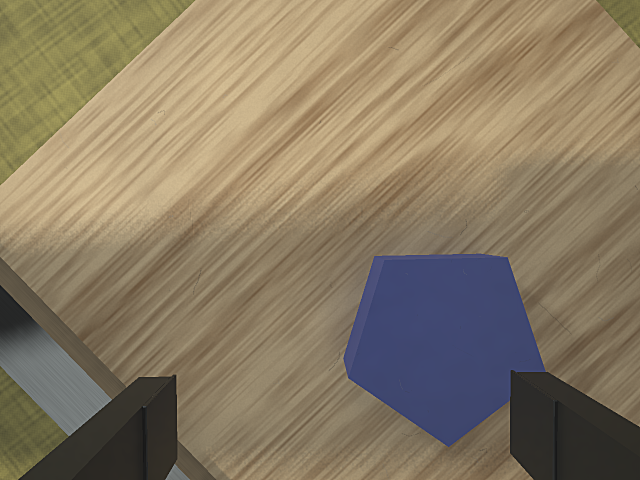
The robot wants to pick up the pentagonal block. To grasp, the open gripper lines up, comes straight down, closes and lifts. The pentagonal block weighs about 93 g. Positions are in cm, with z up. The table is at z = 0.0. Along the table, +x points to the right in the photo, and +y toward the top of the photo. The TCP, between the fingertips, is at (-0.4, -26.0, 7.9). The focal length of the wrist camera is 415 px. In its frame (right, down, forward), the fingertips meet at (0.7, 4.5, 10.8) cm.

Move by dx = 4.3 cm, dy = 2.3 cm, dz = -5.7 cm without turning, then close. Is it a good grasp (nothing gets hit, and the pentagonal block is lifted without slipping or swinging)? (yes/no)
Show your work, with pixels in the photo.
Open fingertips: (333, 292) and (549, 291)
Their height above the table: 2.2 cm
Way in: clear.
The fingers overlap it by 0.4 cm from their tips.
Width at the pads: 6.3 cm
Once gripped, the pads press on it about 20° from head-on.
Weight: about 93 g
Center of mass: (437, 335), 1.9 cm horizontally from the middle of where it's gripped
The pads can hold that.
Answer: yes

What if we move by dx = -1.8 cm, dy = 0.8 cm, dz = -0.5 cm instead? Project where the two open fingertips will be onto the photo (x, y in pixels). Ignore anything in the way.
(115, 378) and (435, 374)

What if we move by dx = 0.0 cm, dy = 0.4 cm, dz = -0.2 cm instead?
(179, 399) and (506, 394)

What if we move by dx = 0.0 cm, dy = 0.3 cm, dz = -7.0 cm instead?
(230, 336) and (432, 334)

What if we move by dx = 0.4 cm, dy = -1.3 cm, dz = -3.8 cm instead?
(223, 404) and (467, 400)
